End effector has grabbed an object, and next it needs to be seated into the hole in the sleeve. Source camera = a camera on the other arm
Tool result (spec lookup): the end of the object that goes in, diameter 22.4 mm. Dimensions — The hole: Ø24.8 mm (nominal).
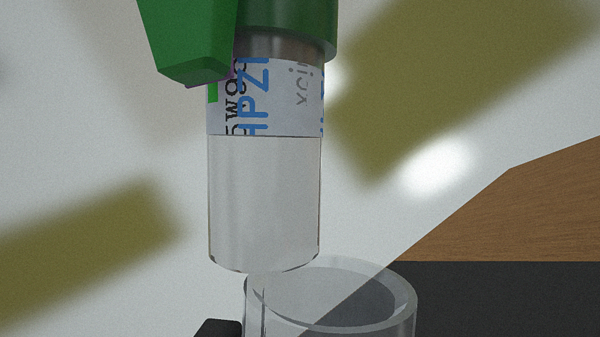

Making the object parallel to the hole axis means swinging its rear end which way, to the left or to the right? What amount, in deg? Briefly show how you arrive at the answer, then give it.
Leading end at [265, 253]
30 mm back along its center line: [266, 105]
If it were straight, that would be at [271, 105]
The difference has a component of 4.7 px to the left
At about 5.11 px/mm, that's 4.7 / 5.11 = 0.9 mm
Its rear end leans asin(0.9 / 30) = 2° that way, so its leading end points to the right
Final answer: right, 2 degrees
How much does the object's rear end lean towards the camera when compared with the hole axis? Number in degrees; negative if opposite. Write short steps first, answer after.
Leading end at [265, 253]
30 mm back along its center line: [266, 105]
If it were straight, that would be at [271, 105]
The difference has a component of 0.7 px nearer to the camera
At about 0.92 px/mm, that's 0.7 / 0.92 = 0.8 mm
Its rear end leans asin(0.8 / 30) = 2° that way, so its leading end points further from the camera
Final answer: +2
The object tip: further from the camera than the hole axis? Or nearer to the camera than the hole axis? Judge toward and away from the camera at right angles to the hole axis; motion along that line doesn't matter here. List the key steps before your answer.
Leading end at [265, 253], hole at [329, 282]
Gap along the axis ≈ 3.0 mm
Pushed straight in, it lands at [264, 267]
Its miss has a component of 13.0 px further from the camera
Scale that way ≈ 2.08 px/mm
Offset = 13.0 / 2.08 = 6.2 mm
Final answer: further
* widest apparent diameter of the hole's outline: 134 px
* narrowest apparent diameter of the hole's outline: 59 px
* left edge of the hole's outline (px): [263, 280]
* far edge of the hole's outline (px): [324, 259]
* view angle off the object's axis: 69 degrees
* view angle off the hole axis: 66 degrees
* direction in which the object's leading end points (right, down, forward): [-0.02, 0.99, 0.11]
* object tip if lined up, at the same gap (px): [330, 267]
